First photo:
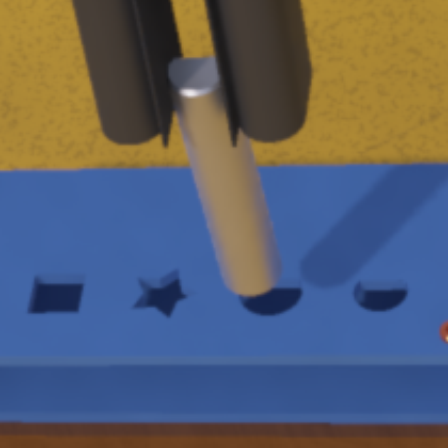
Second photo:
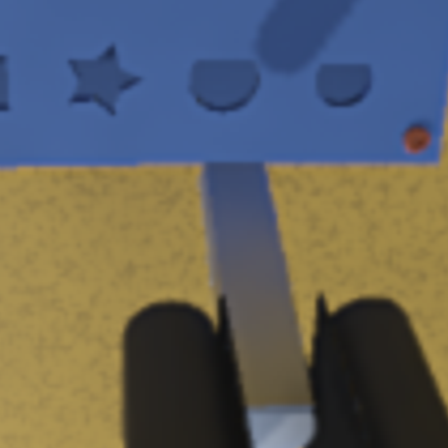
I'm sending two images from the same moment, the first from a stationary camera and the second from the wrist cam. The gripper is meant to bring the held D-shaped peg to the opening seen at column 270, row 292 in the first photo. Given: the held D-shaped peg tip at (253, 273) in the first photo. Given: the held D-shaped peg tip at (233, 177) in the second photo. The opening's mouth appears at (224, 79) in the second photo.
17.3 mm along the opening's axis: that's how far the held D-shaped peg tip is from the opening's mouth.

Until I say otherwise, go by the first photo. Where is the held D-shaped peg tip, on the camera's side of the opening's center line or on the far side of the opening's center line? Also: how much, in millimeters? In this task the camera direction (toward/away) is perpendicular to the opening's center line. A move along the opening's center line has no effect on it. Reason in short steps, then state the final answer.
The first photo: leading end at (253, 273), opening at (270, 292)
The second photo: leading end at (233, 177), opening at (224, 79)
Let g be the gap along the axis, d the offset away from the first photo's camera, and s the offset to the right in the first photo
s ≈ -2.8 mm
In the first photo it looks 4.2 mm out along the axis: 0.69 g + 0.72 d = 4.2
In the second photo it looks 16.4 mm out along the axis: 0.38 g - 0.92 d + 0.07 s = 16.4
Solving: g = 17.4 mm, d = -10.8 mm
Answer: 10.8 mm to the camera's side
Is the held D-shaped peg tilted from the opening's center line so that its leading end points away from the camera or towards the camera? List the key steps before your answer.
Leading end at (253, 273)
50 mm back along its center line: (206, 103)
If it were straight, that would be at (216, 86)
The difference has a component of 14.0 px towards the camera
At about 3.68 px/mm, that's 14.0 / 3.68 = 3.8 mm
Its back end leans asin(3.8 / 50) = 4° that way, so its leading end points away from the camera
Answer: away
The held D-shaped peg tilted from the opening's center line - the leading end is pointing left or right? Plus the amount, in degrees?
3° right
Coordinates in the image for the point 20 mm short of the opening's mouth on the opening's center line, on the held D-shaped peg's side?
(257, 222)
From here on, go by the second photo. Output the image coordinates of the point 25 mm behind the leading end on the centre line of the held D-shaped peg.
(247, 265)
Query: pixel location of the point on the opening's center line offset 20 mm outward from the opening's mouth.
(238, 124)
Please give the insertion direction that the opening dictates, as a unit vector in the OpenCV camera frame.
[0.00, -0.52, 0.85]
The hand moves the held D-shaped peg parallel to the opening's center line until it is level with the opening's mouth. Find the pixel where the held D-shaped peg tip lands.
(221, 135)
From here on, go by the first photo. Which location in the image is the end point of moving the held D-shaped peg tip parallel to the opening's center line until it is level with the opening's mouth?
(264, 333)
